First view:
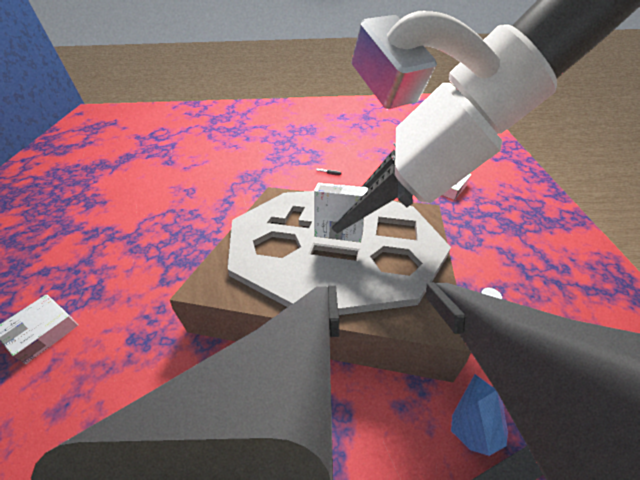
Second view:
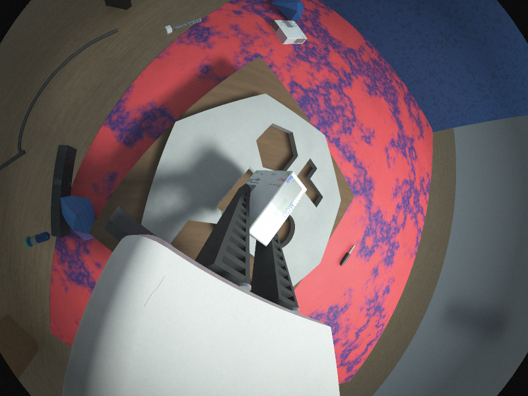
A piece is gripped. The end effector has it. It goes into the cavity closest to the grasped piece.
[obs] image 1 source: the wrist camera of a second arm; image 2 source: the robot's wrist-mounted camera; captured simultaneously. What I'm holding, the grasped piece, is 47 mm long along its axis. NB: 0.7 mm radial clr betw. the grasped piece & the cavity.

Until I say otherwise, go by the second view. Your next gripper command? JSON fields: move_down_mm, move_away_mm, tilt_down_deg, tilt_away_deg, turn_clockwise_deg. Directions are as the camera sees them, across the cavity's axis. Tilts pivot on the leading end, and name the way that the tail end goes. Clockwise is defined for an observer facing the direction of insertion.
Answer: {"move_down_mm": -2.1, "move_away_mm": 4.2, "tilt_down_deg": 0, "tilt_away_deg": 0, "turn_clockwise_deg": 0}
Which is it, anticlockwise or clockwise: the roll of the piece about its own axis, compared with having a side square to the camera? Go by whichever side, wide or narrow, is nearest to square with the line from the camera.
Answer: Clockwise
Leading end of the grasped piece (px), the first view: [338, 235]
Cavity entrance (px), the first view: [334, 251]
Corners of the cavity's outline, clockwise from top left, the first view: [314, 243], [358, 249], [356, 260], [309, 253]
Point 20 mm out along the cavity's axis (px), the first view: [335, 234]
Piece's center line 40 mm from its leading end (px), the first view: [340, 196]
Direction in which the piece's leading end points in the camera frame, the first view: [-0.02, 0.84, 0.55]
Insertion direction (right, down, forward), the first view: [-0.02, 0.84, 0.55]
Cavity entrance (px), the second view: [240, 193]
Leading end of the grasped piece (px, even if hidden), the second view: [245, 198]
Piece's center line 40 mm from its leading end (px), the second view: [273, 206]
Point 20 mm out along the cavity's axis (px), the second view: [250, 196]
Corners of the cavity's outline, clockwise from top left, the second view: [249, 168], [262, 181], [231, 219], [217, 207]
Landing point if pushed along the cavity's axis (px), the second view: [235, 194]
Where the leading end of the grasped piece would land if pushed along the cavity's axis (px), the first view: [337, 253]
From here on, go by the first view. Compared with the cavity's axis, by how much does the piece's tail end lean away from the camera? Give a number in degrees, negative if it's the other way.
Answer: 0
